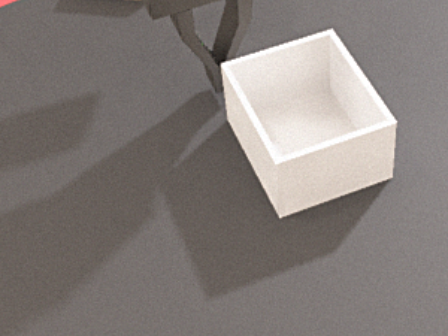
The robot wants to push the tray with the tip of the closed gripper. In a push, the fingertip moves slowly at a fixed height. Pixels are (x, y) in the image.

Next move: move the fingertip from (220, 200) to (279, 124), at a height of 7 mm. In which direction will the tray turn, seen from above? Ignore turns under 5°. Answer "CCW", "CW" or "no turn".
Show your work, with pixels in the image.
In the image, it goes mostly up.
The center of mass is at (306, 126). Projected to the push's height, it's at (307, 141).
The push's line passes left of the center of mass.
Pushing up, left of the center of mass, turns it clockwise.
Answer: CW
